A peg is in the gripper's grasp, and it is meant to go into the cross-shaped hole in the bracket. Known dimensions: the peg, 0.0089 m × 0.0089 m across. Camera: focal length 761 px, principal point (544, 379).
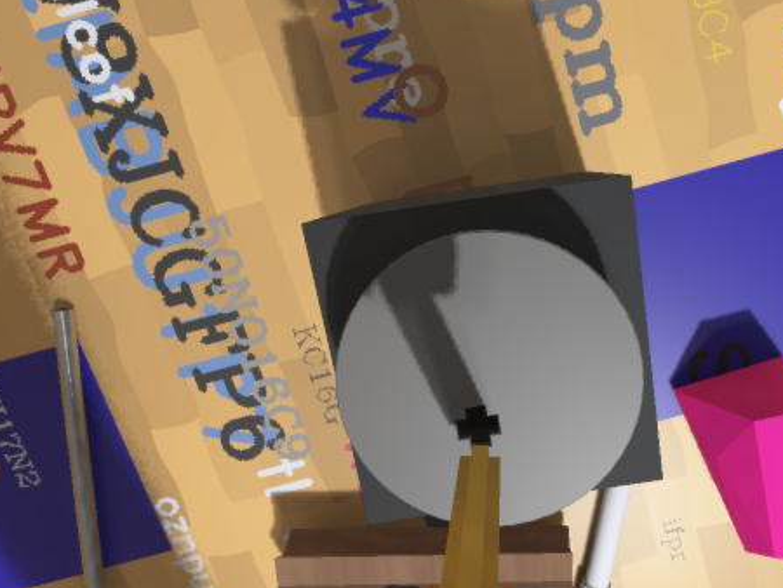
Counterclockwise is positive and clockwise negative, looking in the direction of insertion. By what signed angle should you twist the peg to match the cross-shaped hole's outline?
+11°
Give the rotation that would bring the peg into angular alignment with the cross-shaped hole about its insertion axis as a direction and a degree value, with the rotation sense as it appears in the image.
anticlockwise 11 deg
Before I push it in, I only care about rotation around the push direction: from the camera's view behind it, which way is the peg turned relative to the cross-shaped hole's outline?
Clockwise
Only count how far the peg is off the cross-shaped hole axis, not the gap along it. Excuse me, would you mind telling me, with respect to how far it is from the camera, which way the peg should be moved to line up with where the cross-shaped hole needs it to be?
Nearer the camera
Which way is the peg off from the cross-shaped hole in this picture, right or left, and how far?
Right, 1.2 mm
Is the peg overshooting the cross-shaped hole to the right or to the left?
right
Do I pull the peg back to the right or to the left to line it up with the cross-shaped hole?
left
